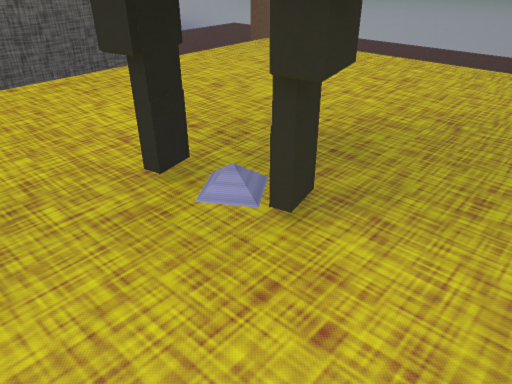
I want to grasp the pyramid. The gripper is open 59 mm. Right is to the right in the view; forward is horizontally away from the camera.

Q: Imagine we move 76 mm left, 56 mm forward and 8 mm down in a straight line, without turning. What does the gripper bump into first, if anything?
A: The pyramid
